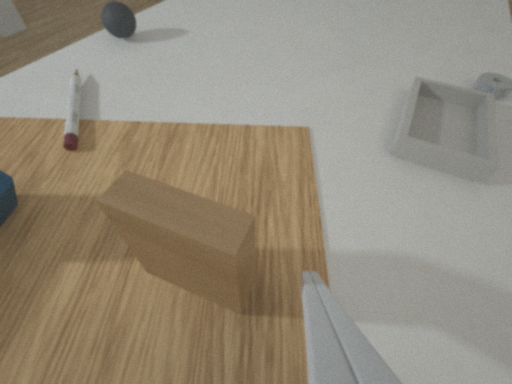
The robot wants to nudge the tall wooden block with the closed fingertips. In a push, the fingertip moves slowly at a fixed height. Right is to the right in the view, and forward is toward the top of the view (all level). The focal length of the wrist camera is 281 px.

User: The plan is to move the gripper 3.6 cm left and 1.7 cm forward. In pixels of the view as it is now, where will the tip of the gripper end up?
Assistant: (234, 249)

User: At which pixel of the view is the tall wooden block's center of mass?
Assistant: (189, 249)

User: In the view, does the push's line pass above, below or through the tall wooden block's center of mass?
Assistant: Above it

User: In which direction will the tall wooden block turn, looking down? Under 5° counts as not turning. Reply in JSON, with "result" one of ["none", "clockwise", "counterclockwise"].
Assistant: {"result": "counterclockwise"}

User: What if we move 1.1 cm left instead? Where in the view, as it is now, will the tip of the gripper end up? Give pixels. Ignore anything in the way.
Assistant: (286, 280)

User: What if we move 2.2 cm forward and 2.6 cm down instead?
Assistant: (296, 262)

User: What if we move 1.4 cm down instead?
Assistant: (303, 291)

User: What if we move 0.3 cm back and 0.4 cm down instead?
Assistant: (307, 289)

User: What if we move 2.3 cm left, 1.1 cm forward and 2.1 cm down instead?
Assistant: (260, 276)
